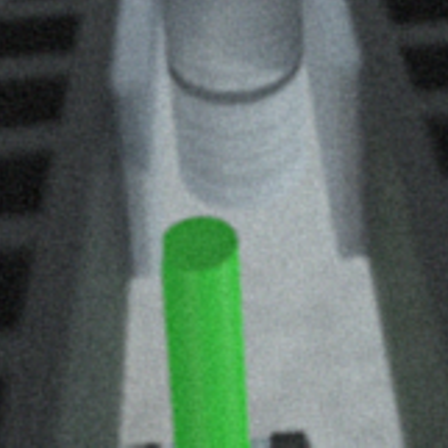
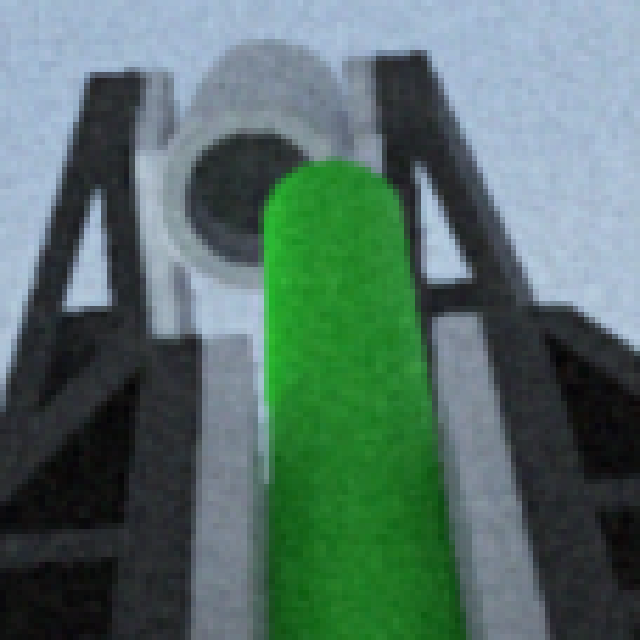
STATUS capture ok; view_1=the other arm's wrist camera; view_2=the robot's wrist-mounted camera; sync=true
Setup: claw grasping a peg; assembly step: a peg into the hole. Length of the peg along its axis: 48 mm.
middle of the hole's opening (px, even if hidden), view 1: [242, 160]
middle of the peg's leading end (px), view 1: [198, 242]
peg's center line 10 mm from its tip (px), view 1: [205, 342]
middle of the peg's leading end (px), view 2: [333, 224]
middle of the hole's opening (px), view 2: [253, 197]
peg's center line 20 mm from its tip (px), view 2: [347, 400]
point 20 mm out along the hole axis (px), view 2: [240, 264]
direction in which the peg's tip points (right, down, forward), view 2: [-0.08, -0.23, 0.97]
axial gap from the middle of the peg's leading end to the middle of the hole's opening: 9 mm
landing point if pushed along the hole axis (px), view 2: [332, 198]
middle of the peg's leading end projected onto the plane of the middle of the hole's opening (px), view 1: [191, 168]

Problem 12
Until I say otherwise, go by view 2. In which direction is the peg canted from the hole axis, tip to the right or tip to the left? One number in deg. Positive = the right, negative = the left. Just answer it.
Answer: -1

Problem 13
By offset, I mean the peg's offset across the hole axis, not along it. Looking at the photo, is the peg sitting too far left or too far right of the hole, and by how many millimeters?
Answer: Too far right, 4 mm

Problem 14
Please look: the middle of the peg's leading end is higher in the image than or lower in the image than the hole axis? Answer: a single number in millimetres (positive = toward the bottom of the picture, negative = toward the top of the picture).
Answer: 0

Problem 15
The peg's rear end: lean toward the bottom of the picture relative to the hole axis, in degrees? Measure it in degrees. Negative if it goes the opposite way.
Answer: +12

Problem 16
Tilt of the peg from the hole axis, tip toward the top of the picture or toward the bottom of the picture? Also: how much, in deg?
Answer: 12° up
